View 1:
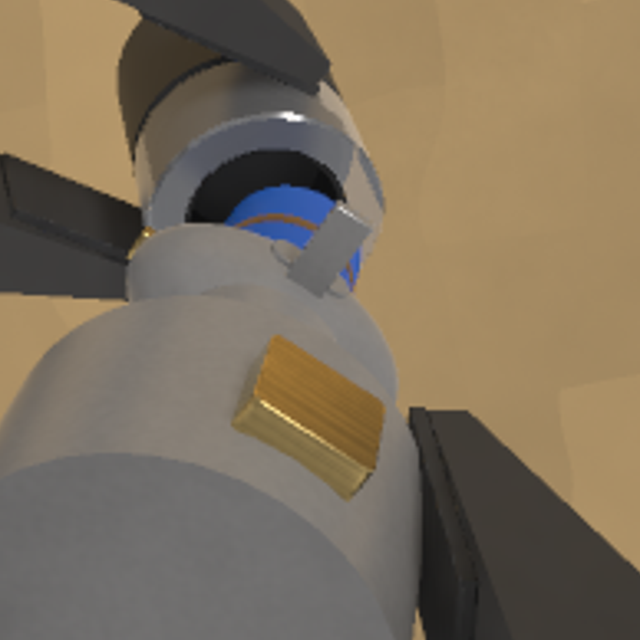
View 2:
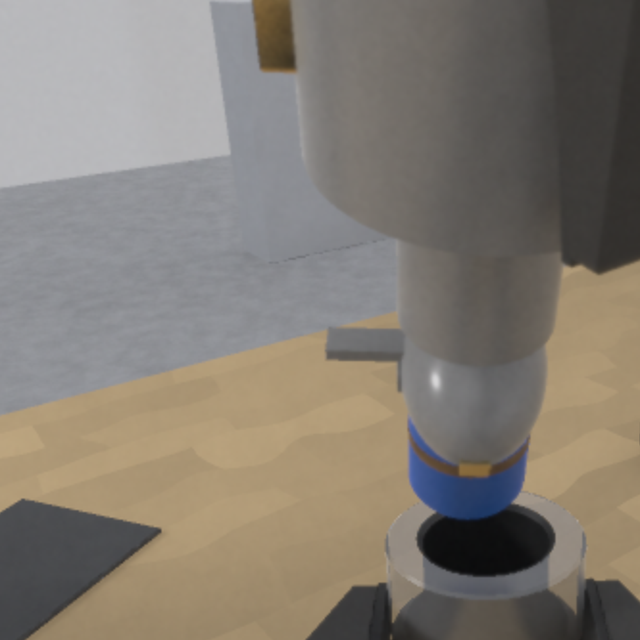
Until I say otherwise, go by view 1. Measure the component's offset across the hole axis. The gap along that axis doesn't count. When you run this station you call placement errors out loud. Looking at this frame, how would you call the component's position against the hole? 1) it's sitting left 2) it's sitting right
2

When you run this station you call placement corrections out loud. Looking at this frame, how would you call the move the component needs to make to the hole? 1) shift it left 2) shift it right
1

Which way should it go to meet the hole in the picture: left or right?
Left

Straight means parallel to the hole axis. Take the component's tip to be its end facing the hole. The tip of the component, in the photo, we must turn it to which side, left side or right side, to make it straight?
left

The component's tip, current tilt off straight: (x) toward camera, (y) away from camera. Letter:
y

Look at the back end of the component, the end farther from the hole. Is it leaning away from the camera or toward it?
Toward it

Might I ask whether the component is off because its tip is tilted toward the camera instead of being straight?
No

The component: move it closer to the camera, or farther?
Farther
